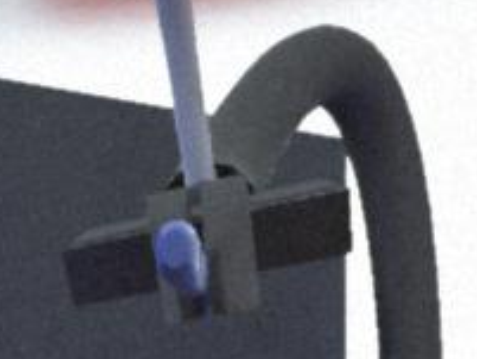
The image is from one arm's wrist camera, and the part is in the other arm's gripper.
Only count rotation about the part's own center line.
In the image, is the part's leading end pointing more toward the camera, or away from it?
toward
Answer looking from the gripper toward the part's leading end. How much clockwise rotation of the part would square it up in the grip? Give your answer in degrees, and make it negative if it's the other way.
+12
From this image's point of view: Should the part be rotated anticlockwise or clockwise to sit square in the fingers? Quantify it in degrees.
12° anticlockwise
